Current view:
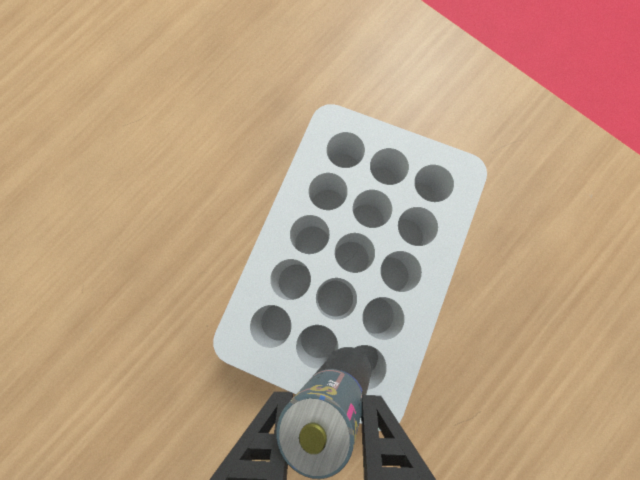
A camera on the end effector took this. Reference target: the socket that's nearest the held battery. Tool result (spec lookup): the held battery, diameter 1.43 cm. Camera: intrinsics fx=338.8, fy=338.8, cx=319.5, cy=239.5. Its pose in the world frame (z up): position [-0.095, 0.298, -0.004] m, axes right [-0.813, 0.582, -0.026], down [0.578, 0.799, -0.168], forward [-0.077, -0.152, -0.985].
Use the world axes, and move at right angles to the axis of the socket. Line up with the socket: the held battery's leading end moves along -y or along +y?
+y

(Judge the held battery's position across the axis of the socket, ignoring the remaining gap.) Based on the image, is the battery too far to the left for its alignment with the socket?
Yes

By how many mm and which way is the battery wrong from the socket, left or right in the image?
6.1 mm left

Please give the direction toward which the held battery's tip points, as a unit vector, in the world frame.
[-0.17, 0.08, -0.98]

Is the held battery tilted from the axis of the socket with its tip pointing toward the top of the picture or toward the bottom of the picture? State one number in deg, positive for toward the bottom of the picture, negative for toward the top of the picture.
-2

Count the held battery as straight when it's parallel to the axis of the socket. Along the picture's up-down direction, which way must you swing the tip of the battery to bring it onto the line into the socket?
Downward

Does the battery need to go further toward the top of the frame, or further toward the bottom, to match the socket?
Further toward the bottom

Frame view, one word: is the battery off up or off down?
up

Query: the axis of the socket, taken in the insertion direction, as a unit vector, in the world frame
[0.00, 0.00, -1.00]

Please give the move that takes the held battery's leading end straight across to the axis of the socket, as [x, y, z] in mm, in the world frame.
[-4.3, 4.4, 0.0]

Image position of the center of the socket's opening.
(365, 367)

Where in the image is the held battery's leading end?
(349, 369)

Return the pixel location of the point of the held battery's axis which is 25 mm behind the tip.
(336, 393)

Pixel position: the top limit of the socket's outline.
(364, 344)

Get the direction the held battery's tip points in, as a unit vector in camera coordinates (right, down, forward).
[0.21, 0.13, 0.97]

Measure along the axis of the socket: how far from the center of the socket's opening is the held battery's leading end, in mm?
Unclear from nearly end-on: about 0 to 13 mm. A look from the side would help.

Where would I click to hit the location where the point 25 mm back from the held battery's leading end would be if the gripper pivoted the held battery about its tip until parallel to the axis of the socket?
(354, 390)

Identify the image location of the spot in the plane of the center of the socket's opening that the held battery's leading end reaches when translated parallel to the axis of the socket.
(347, 363)

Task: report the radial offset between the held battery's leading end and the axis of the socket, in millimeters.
6.2
